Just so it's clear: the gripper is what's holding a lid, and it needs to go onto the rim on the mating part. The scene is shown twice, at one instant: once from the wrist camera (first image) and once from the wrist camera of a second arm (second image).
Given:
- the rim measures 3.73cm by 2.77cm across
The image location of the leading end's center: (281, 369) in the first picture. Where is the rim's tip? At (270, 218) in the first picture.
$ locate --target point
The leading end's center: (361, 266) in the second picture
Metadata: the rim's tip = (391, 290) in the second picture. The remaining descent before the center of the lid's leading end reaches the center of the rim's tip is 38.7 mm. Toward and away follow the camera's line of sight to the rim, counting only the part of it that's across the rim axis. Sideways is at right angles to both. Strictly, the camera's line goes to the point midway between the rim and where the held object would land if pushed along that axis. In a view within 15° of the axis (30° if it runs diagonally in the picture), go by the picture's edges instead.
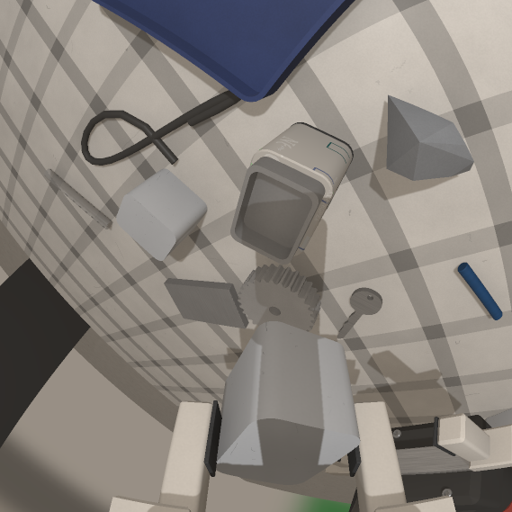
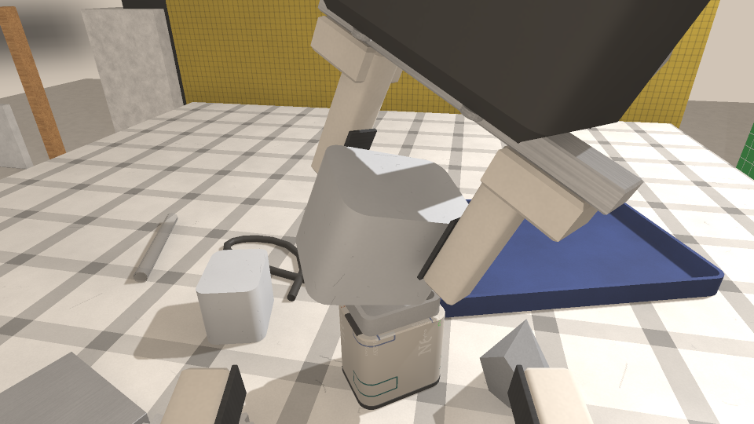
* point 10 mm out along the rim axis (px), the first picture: (259, 232)
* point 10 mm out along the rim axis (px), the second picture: (391, 272)
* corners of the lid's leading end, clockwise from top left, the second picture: (292, 229), (400, 237), (431, 305), (308, 305)
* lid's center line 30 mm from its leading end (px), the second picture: (395, 195)
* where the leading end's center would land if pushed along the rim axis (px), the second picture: (363, 354)
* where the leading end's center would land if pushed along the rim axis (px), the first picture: (314, 296)
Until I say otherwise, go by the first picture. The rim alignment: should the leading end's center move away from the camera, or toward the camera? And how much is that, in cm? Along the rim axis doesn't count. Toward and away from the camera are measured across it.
toward, 2.50 cm
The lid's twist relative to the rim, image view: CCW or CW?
CW
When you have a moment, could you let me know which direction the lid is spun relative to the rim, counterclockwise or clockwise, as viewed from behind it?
Clockwise
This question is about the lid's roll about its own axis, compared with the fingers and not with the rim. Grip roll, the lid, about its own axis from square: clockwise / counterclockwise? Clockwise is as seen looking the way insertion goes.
clockwise
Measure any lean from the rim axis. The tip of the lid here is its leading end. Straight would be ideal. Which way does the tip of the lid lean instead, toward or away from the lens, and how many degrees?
Away from the lens, 16.3°
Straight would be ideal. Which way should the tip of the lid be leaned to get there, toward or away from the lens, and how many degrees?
Toward the lens, 16.3°
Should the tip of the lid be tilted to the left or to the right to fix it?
The tip should be tilted to the right.
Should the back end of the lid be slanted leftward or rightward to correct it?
It should be slanted leftward.
